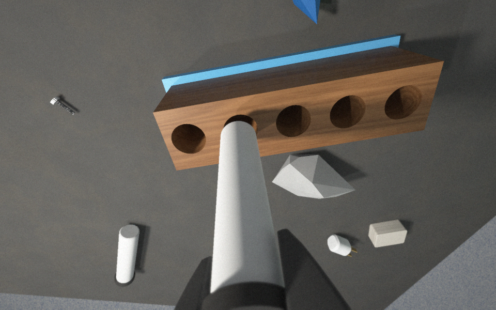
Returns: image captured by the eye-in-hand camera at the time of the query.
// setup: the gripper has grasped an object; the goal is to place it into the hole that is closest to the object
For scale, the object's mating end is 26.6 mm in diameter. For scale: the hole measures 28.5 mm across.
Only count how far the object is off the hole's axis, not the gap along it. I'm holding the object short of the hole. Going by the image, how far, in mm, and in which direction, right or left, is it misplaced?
2 mm, left
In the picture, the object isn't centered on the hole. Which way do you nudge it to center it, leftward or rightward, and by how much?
Rightward, 2 mm
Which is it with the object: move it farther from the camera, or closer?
Move it farther from the camera, 4 mm.
